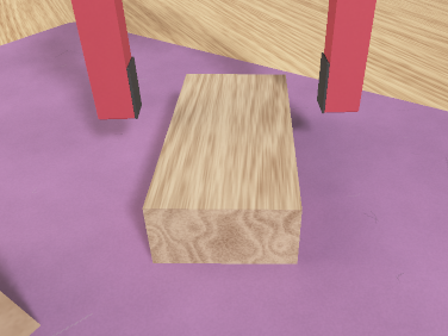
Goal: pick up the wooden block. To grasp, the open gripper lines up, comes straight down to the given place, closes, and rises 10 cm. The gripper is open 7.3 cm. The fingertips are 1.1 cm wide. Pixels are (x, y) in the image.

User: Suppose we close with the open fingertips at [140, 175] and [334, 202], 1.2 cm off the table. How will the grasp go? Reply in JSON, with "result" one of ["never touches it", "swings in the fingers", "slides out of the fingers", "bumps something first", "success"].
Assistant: {"result": "success"}
